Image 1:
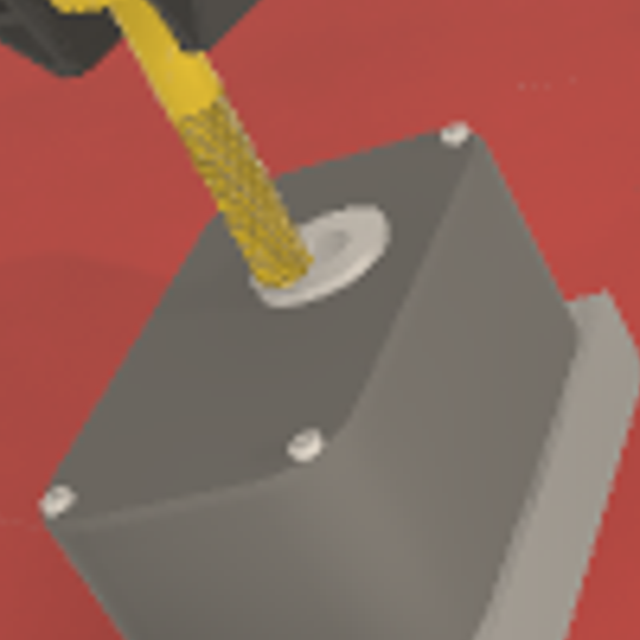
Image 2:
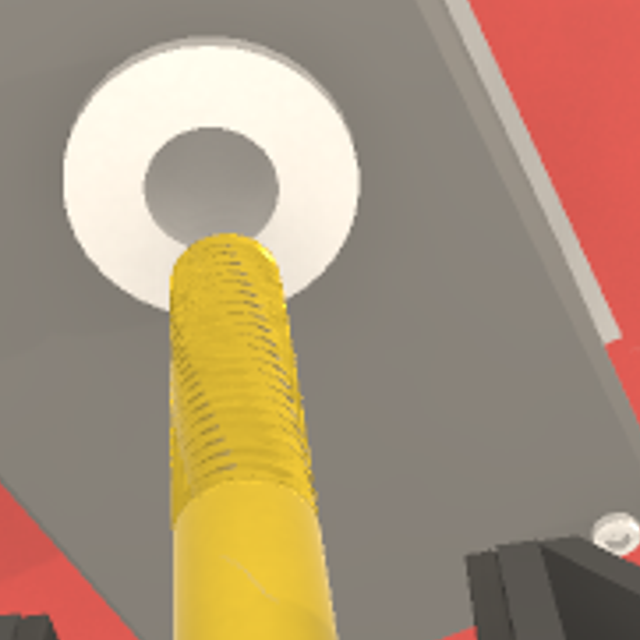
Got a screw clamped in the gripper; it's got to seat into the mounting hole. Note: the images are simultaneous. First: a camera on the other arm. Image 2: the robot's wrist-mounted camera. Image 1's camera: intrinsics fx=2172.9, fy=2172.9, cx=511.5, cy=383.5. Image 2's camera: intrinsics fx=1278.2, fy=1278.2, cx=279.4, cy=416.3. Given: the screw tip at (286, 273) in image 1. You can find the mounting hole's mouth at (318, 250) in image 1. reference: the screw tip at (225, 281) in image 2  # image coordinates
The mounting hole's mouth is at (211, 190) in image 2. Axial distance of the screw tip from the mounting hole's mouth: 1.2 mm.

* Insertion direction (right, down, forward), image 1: [0.41, 0.77, 0.49]

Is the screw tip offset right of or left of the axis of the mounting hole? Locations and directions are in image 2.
Right

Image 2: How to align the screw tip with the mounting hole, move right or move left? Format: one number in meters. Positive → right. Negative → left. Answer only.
-0.0010
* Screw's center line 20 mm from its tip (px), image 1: (220, 148)
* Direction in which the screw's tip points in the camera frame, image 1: [0.37, 0.77, 0.51]
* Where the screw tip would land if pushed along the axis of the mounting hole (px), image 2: (225, 273)
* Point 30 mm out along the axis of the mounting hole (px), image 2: (206, 463)
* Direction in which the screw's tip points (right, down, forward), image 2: [-0.08, -0.58, 0.81]
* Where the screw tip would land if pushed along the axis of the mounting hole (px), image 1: (290, 279)

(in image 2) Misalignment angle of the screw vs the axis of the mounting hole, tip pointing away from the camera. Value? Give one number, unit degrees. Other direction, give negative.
1

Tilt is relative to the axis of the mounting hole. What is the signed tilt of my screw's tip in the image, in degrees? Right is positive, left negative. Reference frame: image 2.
-2°

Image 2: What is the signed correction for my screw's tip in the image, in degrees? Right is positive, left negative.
2°

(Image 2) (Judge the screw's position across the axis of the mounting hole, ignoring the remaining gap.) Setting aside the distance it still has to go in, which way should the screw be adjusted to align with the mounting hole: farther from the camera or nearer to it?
Nearer

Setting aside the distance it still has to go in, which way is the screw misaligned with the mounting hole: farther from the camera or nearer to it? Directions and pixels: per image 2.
Farther
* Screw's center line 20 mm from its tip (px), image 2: (239, 452)

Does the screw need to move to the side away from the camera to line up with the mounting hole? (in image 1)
Yes

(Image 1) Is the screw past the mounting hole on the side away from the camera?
No
